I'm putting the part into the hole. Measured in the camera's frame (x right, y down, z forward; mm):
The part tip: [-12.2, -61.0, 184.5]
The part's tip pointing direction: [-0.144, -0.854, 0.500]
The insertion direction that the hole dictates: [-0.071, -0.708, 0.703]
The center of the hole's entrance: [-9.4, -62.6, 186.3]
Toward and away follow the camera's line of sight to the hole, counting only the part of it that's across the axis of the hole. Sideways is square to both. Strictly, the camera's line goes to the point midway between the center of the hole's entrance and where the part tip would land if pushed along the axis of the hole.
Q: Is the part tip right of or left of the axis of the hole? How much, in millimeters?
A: Left, 2.9 mm
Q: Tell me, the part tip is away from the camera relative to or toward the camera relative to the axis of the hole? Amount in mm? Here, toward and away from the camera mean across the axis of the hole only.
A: Toward, 0.2 mm
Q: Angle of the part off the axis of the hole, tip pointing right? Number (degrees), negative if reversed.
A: -4
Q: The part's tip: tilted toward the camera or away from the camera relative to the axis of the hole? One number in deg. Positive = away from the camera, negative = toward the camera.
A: -14
